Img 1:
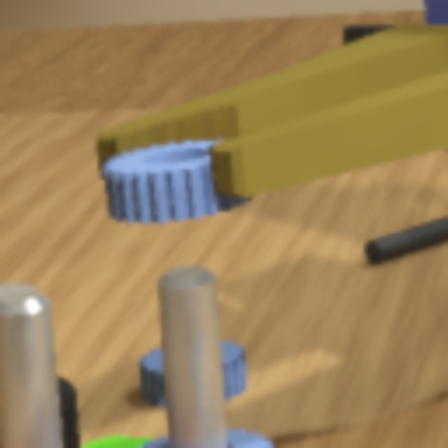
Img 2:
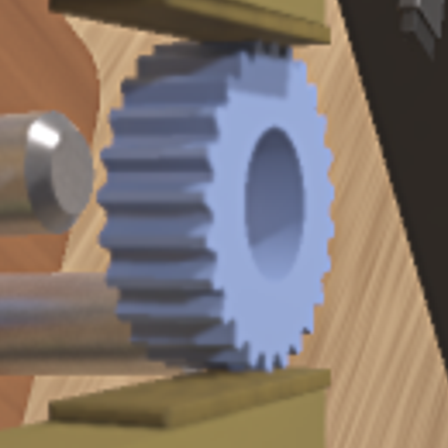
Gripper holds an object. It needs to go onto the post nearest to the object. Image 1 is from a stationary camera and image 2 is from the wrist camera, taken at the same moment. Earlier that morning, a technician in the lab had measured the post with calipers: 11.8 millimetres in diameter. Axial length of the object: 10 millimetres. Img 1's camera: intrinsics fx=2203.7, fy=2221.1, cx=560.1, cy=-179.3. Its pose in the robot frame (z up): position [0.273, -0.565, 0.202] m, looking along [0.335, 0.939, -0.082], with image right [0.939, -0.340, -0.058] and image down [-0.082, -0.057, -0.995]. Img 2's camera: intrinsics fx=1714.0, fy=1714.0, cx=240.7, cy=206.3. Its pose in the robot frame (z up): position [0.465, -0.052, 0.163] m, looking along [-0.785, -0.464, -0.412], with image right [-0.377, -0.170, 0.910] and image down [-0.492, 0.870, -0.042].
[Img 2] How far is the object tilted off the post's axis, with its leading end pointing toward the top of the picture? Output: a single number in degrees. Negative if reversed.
2
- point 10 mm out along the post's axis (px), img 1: (182, 222)
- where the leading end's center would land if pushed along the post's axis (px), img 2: (57, 210)
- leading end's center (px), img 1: (181, 205)
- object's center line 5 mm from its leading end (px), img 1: (179, 180)
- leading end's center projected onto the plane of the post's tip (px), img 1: (186, 264)
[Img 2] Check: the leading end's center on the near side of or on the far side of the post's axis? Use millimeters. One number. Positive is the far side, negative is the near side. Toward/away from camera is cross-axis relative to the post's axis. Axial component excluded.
-3.3
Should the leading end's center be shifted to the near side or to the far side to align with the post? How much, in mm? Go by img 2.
3.3 mm to the far side
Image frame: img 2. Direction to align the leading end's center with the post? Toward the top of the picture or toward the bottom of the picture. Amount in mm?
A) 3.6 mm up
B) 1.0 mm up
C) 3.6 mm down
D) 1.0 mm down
A
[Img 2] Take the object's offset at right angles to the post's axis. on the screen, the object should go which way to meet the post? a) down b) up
b
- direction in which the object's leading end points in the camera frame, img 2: [-0.91, 0.00, 0.41]
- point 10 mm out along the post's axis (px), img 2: (166, 166)
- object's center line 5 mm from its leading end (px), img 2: (224, 204)
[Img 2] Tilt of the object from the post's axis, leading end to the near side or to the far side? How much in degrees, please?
0°
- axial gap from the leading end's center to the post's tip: 12.3 mm
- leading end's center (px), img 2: (174, 204)
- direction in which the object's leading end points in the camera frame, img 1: [0.09, 0.99, 0.06]
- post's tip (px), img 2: (72, 171)
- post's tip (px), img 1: (186, 271)
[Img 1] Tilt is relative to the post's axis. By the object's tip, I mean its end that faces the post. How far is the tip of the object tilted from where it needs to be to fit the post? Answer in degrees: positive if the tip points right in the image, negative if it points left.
+2°
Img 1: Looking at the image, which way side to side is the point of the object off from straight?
Right
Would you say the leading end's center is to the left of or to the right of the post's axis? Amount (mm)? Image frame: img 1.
0.1 mm right
